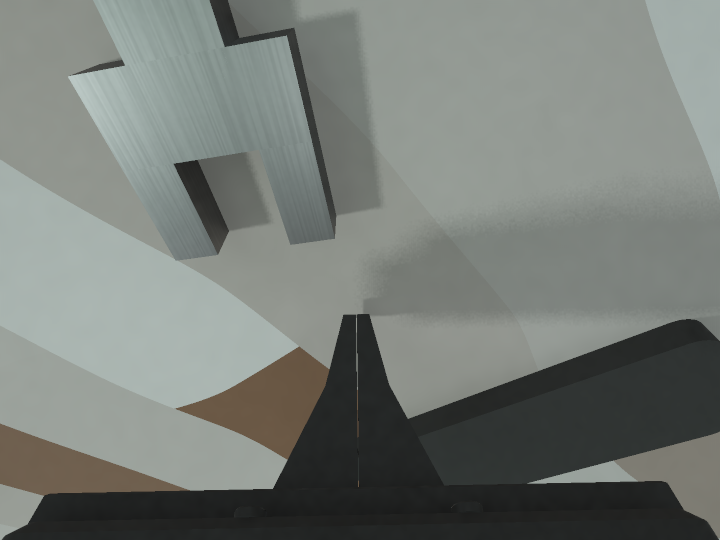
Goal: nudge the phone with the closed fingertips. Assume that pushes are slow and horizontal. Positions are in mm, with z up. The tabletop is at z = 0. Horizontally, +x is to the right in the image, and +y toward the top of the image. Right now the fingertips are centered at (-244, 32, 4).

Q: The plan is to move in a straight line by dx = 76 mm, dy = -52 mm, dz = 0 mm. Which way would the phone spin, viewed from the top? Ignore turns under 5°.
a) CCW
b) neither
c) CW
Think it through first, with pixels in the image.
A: The push goes from (356, 321) to (561, 414).
In the image, it goes mostly right.
The center of mass is at (521, 437).
The push's line passes above the center of mass.
Pushing right, above the center of mass, turns it clockwise.
Answer: c

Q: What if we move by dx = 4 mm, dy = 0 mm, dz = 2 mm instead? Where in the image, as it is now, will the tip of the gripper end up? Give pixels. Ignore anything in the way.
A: (369, 325)

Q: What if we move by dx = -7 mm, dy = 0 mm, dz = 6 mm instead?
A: (331, 337)

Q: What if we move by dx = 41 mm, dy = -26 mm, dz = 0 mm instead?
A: (482, 374)
